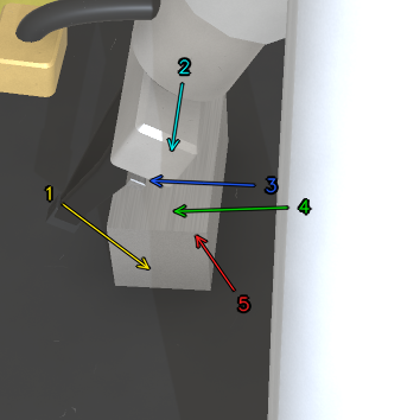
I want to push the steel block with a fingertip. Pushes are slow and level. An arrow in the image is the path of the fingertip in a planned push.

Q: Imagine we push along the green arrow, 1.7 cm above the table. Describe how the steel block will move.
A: It slides, and turns clockwise by about 20° (seen from above).
